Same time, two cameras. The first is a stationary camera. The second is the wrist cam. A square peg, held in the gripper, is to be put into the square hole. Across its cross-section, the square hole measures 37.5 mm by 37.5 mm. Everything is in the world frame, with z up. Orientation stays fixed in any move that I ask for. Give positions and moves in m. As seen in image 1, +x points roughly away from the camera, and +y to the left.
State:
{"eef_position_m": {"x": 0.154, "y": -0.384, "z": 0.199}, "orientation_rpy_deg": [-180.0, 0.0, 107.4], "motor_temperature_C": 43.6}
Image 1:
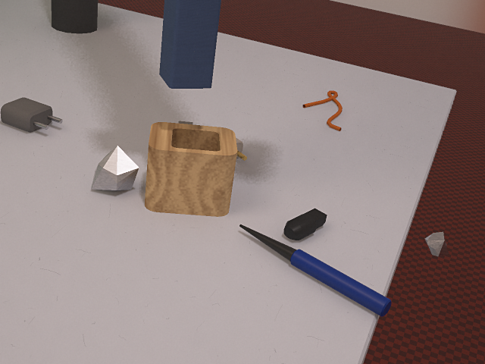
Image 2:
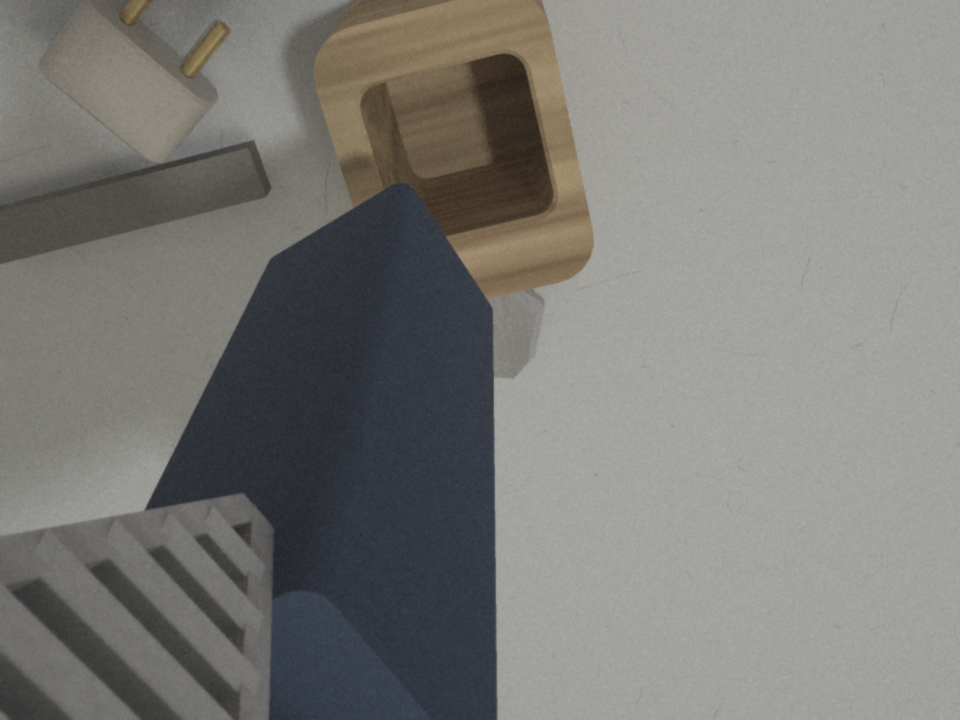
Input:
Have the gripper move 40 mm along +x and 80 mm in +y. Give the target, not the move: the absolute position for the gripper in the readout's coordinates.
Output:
{"x": 0.194, "y": -0.304, "z": 0.199}
